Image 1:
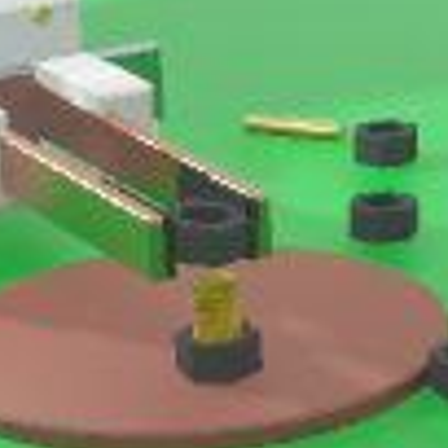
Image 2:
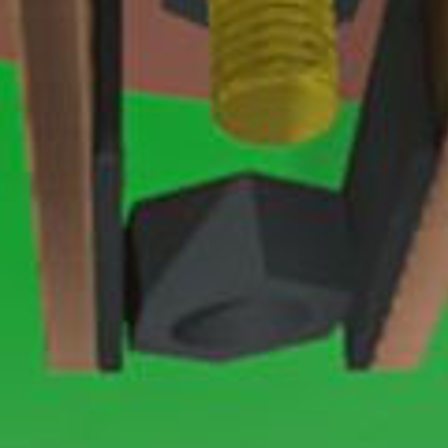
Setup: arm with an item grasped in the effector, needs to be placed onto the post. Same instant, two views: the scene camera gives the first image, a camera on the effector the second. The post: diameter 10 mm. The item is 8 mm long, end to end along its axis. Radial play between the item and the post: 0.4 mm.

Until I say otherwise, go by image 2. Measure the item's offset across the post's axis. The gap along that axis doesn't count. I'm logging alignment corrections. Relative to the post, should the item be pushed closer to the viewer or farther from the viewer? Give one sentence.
It should be pushed closer to the viewer.
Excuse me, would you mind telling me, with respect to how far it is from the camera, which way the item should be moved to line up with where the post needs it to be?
Nearer the camera
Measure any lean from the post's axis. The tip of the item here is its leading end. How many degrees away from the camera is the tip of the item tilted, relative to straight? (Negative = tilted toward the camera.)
-6°
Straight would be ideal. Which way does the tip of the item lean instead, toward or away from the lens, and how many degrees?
Toward the lens, 6°
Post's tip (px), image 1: (213, 277)
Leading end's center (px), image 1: (202, 252)
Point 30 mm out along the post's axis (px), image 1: (204, 140)
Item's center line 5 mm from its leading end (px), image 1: (204, 230)
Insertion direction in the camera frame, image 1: [0.01, 0.94, 0.35]
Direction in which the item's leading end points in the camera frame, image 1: [-0.12, 0.92, 0.36]
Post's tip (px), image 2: (275, 115)
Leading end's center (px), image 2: (225, 219)
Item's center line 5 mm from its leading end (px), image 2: (234, 280)
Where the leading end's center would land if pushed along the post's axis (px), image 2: (222, 138)
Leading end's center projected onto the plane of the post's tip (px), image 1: (204, 285)
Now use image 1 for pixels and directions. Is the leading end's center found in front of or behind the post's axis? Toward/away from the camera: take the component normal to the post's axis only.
In front
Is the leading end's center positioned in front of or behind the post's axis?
In front
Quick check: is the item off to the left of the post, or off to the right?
It's off to the left.
